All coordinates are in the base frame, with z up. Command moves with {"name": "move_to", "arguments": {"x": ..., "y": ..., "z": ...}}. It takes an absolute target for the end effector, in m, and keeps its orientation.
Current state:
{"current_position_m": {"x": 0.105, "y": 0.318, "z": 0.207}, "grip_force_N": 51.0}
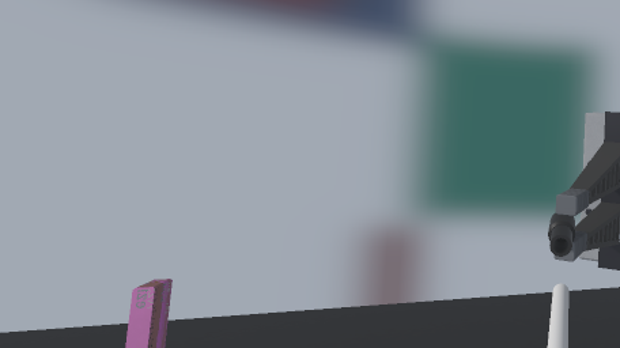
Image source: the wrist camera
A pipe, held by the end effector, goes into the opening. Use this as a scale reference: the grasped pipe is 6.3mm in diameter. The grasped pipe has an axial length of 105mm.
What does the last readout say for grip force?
51.0 N
